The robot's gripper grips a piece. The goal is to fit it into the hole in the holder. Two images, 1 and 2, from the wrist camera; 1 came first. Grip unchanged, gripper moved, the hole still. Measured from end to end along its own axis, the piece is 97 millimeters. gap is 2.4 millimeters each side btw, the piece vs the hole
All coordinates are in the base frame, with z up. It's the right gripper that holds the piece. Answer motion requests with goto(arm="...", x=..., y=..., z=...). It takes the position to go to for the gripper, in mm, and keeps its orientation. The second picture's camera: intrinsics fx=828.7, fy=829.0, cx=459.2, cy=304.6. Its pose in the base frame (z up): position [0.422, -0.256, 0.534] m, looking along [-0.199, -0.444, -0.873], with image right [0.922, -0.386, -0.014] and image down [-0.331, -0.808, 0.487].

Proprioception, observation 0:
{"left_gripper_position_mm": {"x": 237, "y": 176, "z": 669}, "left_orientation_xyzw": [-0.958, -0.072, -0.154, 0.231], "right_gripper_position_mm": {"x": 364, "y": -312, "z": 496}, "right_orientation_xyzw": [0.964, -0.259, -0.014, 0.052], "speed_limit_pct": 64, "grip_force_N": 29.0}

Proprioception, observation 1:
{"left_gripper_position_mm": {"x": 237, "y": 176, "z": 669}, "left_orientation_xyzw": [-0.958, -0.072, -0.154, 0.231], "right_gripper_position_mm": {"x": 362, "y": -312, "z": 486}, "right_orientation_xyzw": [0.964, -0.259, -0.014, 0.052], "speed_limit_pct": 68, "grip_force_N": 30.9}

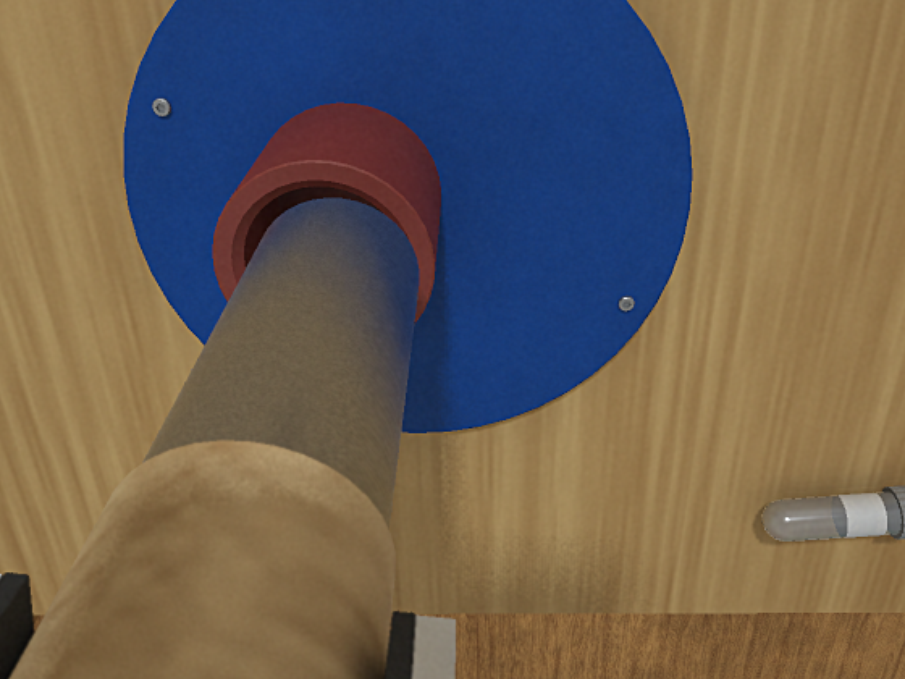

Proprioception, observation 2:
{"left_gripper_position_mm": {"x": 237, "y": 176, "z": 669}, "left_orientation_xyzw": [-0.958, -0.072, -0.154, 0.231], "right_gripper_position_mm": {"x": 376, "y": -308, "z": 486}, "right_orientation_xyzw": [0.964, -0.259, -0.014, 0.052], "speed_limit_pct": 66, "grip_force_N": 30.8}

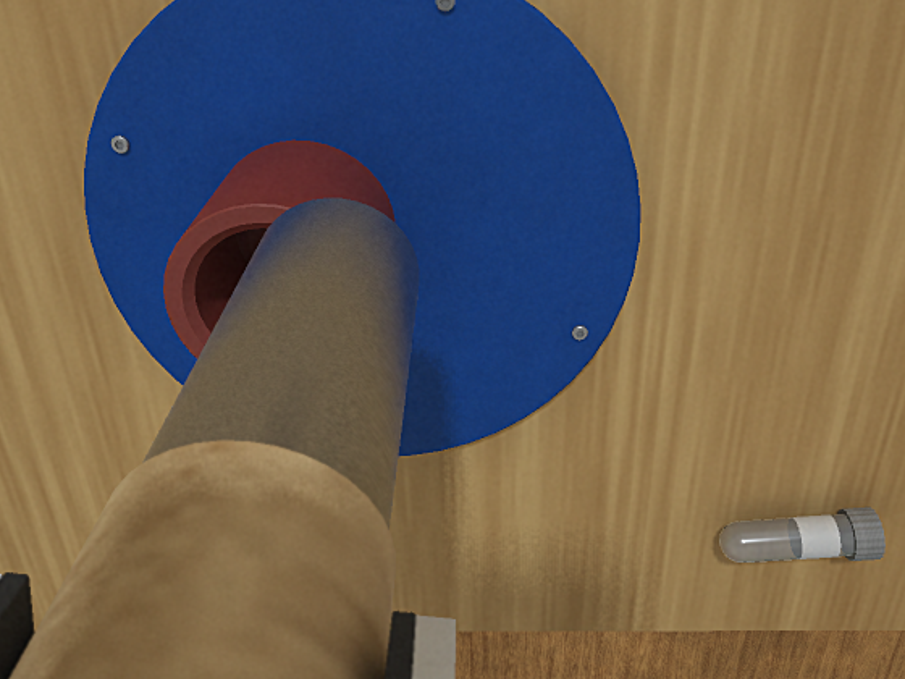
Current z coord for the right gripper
486 mm
